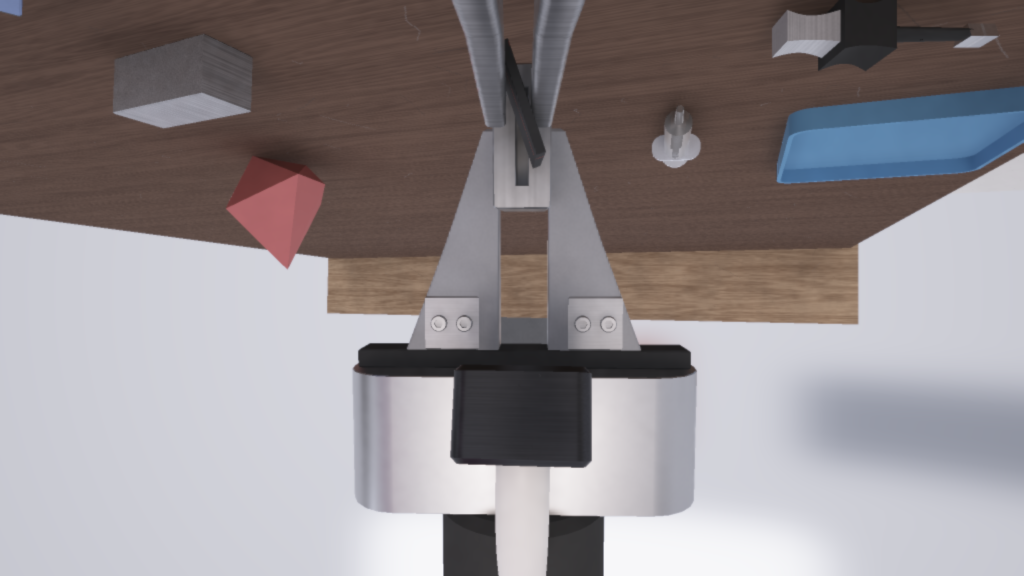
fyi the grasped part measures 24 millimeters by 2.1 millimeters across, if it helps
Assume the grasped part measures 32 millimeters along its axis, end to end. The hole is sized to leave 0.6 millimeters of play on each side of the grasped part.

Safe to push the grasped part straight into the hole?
No. Roll the grasped part 19 deg clockwise, as seen from its rear end. Move the grasped part 3 mm toward the bottom of the picture. Then slide it straight in.

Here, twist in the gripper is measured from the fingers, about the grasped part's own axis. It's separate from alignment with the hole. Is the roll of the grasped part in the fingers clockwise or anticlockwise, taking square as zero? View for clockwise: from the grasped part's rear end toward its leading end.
anticlockwise

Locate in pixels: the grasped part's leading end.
(521, 123)

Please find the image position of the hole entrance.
(522, 136)

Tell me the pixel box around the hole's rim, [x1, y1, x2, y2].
[515, 87, 528, 185]

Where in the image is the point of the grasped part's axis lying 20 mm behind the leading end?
(522, 108)

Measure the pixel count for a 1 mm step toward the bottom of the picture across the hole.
3.9

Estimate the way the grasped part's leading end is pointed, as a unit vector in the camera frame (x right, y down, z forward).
[0.00, -0.12, 0.99]

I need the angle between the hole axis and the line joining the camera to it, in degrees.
8 deg

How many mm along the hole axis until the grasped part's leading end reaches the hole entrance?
Unclear when looking along the axis: probably 0 to 5 mm. A look from the side would settle it.

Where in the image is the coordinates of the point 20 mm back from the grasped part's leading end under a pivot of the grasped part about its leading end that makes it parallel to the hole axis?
(519, 108)
